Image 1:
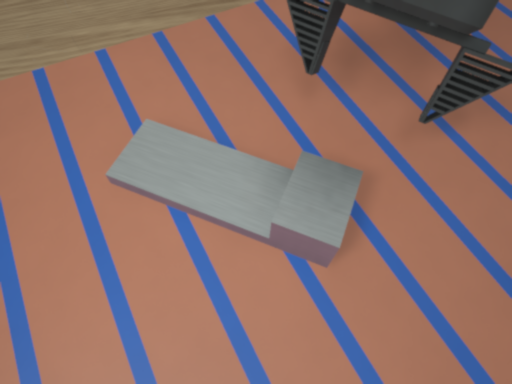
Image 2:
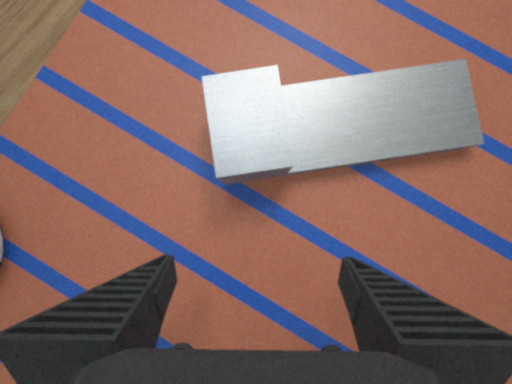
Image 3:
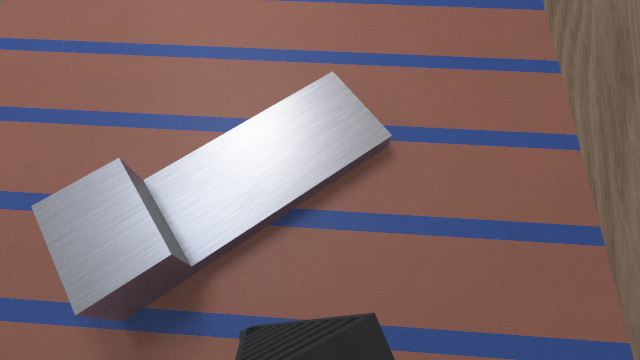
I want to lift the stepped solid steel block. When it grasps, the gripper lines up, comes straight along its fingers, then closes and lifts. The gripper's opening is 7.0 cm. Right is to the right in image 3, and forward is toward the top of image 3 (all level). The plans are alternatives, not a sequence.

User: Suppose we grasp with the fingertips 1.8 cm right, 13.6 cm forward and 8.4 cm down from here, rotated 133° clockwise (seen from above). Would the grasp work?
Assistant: No.

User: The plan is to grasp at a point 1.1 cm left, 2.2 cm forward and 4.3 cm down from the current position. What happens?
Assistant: The fingers miss it, and close on air.

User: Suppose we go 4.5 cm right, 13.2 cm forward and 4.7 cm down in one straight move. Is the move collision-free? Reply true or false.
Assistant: false
